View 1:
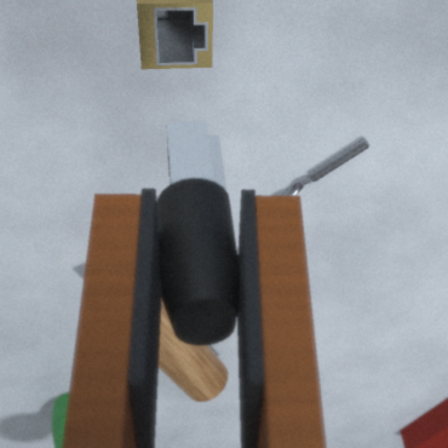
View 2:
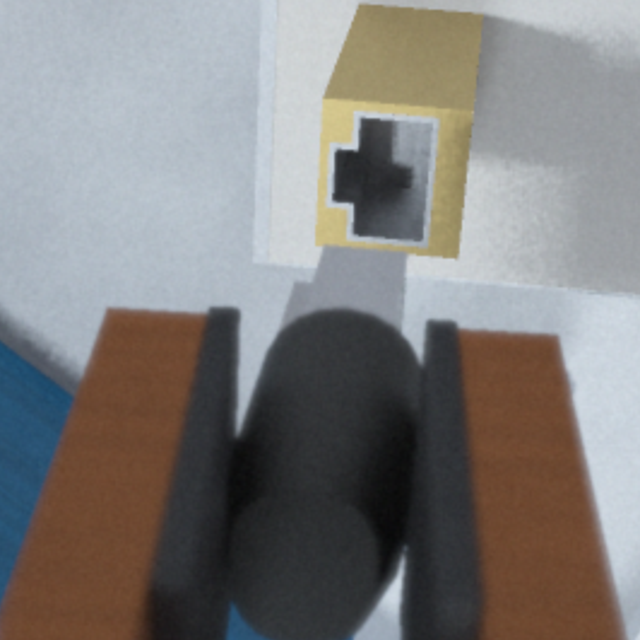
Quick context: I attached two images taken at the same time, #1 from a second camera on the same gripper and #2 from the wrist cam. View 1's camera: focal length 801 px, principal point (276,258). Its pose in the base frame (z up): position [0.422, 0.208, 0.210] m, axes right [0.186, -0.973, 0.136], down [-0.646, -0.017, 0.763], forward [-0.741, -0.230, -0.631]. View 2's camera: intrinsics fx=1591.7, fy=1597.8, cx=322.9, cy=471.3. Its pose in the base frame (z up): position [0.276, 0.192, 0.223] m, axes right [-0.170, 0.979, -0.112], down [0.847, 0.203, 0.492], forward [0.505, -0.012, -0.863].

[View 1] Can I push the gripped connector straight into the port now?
Yes. It's lined up and straight, so slide it straight in.
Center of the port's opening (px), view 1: (176,37)
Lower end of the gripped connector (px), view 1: (186,146)
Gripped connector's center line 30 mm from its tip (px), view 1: (200,282)
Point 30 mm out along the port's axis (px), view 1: (186,138)
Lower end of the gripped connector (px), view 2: (361,314)
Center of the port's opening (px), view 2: (391,180)
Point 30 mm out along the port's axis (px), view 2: (364,304)
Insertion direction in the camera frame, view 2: [0.11, -0.49, 0.86]
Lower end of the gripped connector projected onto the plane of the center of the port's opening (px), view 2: (391,180)
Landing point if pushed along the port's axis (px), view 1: (176,36)
